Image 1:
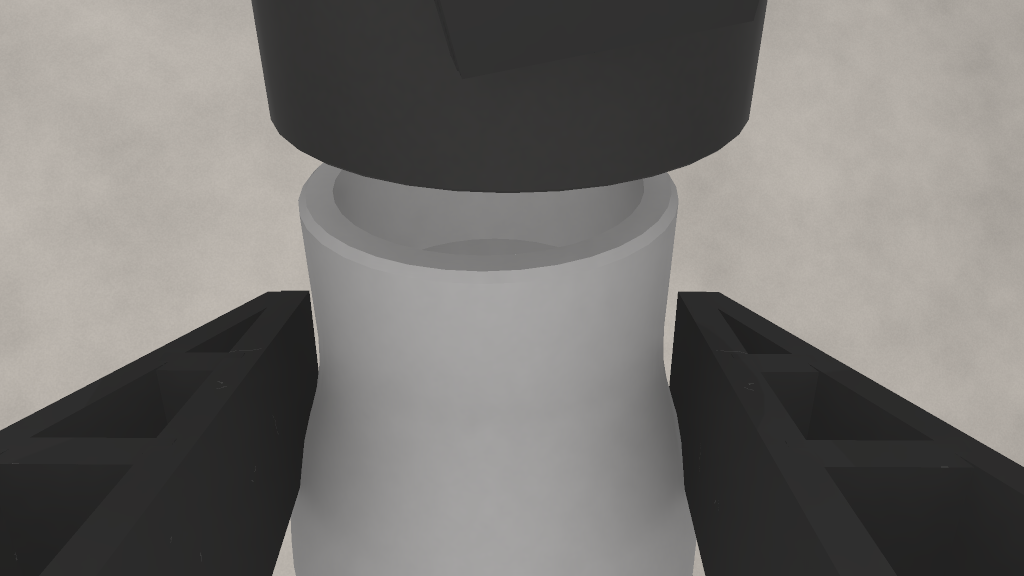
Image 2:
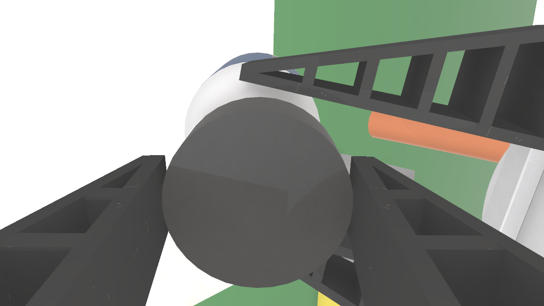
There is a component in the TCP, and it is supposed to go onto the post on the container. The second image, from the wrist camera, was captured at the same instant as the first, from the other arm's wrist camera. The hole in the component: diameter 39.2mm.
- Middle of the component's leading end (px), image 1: [510, 94]
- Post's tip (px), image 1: [489, 179]
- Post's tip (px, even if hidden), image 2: [246, 170]
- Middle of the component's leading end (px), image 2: [259, 177]
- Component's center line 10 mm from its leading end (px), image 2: [258, 191]
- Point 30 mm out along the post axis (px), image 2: [238, 215]
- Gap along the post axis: 10.1 mm
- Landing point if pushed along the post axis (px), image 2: [260, 165]
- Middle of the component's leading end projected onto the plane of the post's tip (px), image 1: [510, 195]
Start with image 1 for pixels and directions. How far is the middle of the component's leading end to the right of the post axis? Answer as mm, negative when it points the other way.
2.1
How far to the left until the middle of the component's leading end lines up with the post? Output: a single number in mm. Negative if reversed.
2.1
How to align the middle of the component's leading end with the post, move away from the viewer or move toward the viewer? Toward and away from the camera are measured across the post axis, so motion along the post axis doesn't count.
Away
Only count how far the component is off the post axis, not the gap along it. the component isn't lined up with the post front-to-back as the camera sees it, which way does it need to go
back, away from the camera
